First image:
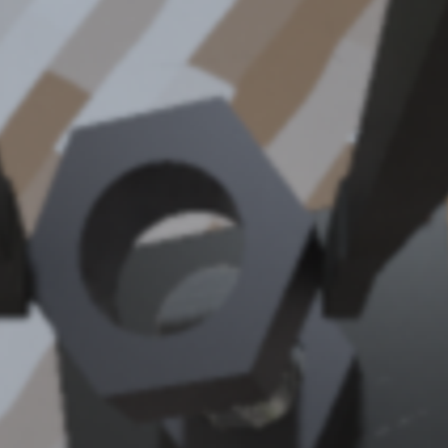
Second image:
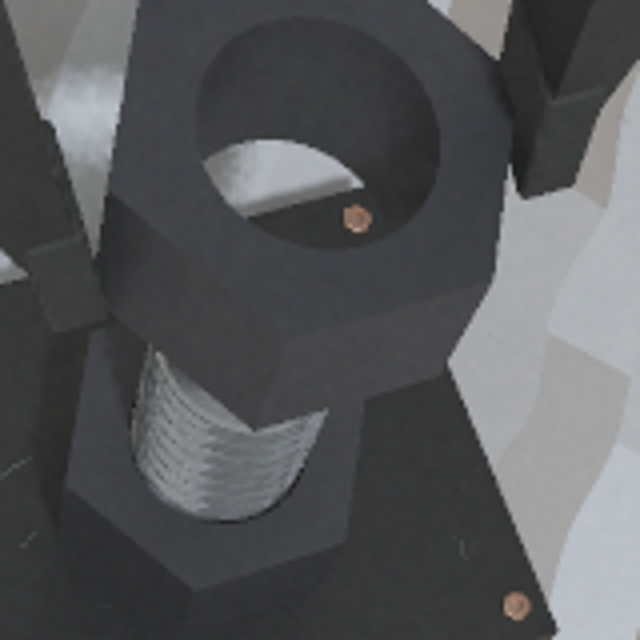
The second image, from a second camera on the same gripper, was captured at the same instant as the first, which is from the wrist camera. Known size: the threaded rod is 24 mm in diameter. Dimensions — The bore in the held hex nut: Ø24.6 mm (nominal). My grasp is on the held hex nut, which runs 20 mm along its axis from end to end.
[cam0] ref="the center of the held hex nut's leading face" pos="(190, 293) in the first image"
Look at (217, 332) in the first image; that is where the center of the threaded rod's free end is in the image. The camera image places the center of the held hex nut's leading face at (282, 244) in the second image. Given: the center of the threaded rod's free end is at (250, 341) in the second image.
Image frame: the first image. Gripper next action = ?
It's lined up and straight, so guide it straight on.
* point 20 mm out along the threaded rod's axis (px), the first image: (192, 297)
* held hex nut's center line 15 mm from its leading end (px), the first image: (168, 261)
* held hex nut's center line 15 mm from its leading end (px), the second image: (308, 164)
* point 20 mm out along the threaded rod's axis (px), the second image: (279, 253)
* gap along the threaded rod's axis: 22 mm
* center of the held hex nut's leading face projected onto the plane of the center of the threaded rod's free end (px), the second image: (249, 342)
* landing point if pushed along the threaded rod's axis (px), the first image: (217, 331)
